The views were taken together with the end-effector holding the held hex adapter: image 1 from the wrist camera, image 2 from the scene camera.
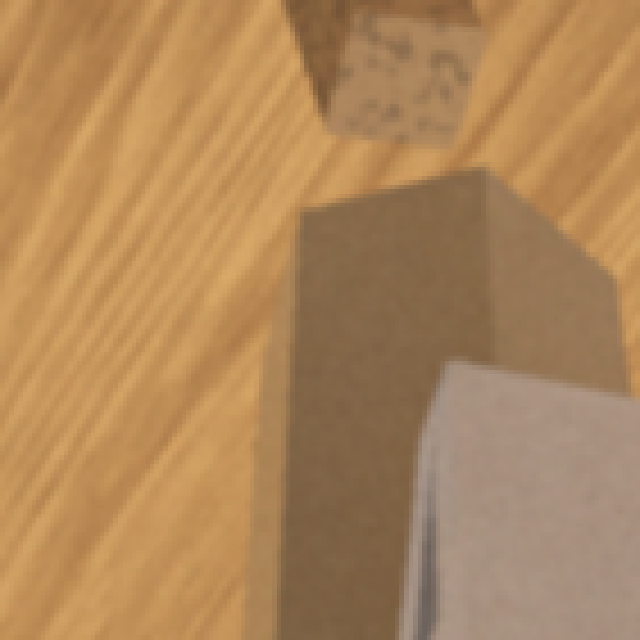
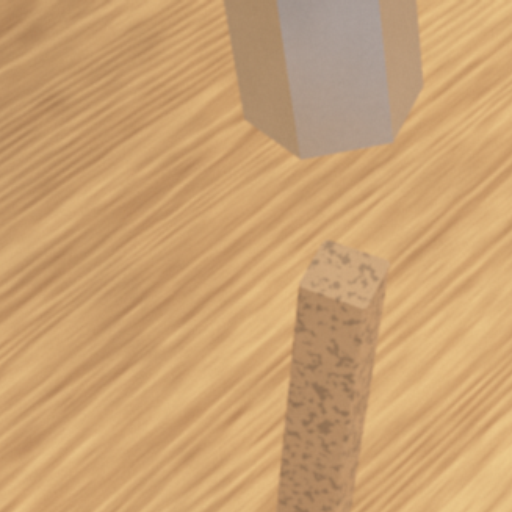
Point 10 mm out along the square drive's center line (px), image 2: (351, 219)
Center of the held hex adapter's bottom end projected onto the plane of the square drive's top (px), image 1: (350, 78)
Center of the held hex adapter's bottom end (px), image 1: (436, 317)
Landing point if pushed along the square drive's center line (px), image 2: (316, 265)
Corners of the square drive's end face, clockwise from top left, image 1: (355, 10), (490, 30), (453, 150), (322, 133)
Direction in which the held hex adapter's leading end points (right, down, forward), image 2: [0.11, 0.69, 0.71]
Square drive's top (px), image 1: (405, 82)

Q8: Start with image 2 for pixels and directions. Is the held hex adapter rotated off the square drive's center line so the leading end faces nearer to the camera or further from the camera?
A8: Nearer

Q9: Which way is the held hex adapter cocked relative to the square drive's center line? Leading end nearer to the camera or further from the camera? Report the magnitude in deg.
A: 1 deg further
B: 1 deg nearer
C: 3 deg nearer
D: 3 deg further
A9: C

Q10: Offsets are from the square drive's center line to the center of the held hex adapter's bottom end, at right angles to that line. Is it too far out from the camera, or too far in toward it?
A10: Too far out from the camera, 0.8 mm.
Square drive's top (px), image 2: (344, 273)
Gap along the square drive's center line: 27.8 mm
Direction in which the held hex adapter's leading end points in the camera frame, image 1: [-0.03, -0.63, 0.78]
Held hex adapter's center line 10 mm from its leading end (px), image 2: (325, 35)

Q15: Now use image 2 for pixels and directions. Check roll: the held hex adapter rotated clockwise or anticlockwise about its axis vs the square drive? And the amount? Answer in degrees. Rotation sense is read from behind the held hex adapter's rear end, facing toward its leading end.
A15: 31 deg anticlockwise

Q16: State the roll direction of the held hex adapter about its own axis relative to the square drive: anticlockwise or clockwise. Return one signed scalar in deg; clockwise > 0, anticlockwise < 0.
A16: -31
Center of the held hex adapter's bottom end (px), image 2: (334, 105)
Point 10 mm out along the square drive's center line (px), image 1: (436, 160)

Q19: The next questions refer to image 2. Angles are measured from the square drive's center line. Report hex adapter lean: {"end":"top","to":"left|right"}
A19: {"end":"top","to":"left"}

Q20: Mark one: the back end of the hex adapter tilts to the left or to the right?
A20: left
